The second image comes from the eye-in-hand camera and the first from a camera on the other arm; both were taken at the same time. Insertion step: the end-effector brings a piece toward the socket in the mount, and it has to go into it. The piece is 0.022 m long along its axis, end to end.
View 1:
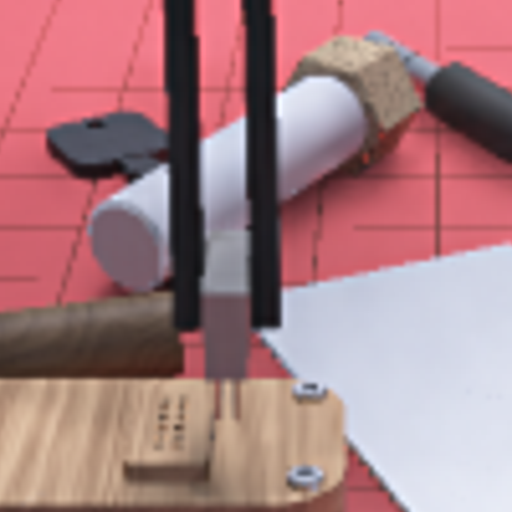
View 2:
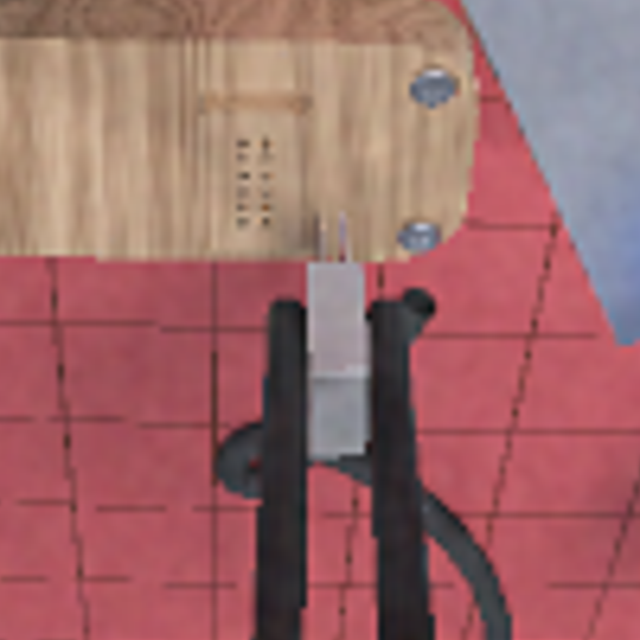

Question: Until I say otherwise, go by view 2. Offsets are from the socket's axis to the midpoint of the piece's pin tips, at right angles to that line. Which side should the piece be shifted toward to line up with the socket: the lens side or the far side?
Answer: the lens side

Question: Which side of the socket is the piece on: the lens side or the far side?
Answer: the far side

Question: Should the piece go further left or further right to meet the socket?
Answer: left
